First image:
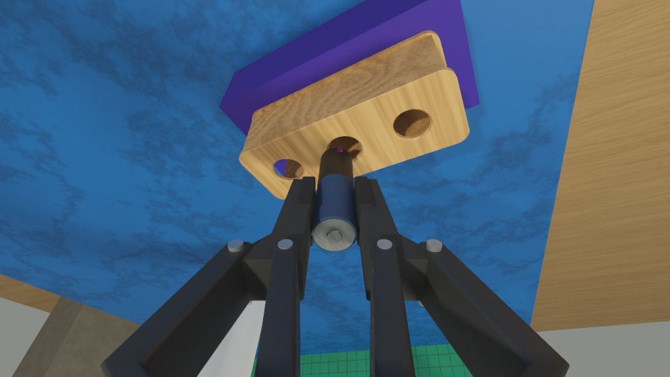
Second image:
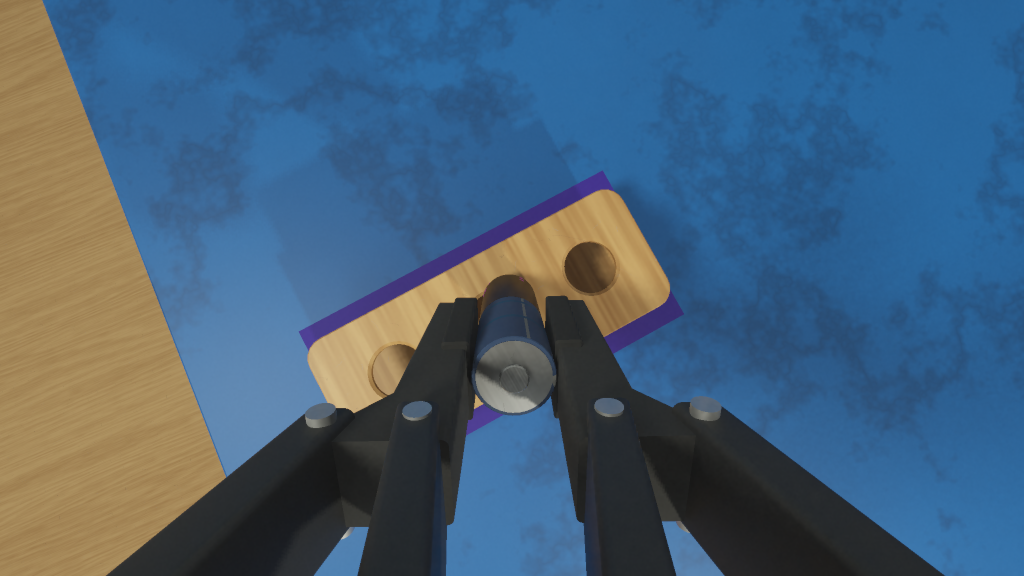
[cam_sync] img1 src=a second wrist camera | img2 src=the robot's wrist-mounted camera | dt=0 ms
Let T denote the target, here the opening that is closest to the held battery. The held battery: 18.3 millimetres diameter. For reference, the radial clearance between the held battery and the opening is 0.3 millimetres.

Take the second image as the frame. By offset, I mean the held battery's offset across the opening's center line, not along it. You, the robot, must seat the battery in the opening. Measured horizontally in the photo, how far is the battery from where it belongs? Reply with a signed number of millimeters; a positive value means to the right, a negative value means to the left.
+4.7 mm
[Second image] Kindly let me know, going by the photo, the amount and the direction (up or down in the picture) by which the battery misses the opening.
Up, 6.4 mm
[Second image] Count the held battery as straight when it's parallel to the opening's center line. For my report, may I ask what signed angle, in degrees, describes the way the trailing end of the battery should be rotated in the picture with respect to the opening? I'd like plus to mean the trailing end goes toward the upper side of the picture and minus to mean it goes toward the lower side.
+18°
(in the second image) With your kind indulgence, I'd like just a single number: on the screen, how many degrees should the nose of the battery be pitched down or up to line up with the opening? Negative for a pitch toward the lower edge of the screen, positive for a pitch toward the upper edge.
-18°
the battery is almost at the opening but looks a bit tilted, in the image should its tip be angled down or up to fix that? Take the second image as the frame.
its tip should be angled down.
